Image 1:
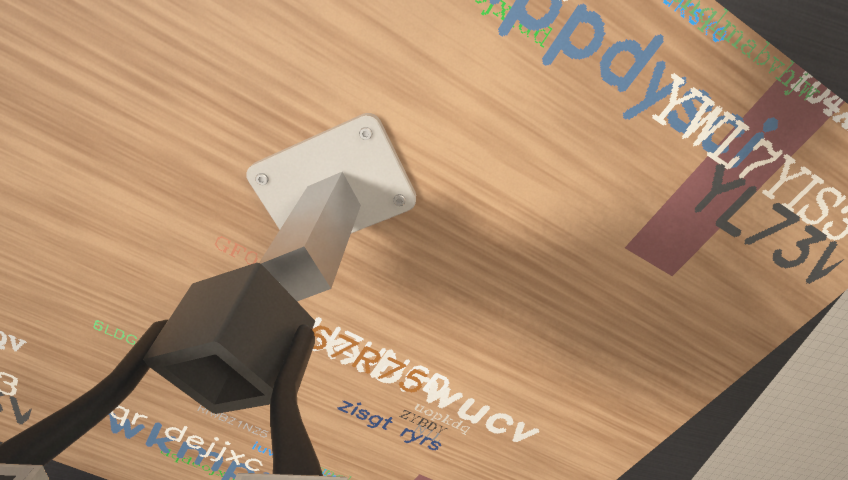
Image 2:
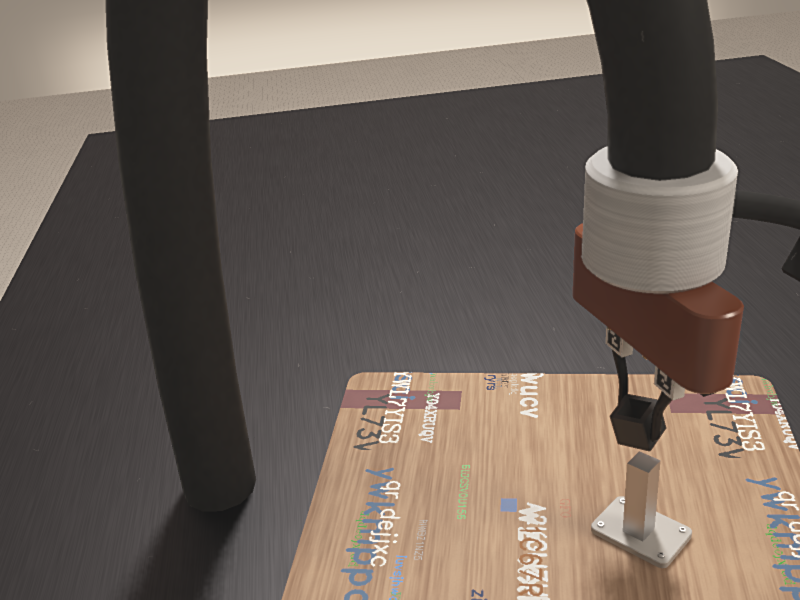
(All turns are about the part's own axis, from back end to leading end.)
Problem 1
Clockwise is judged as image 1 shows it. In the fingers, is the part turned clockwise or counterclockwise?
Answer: counterclockwise
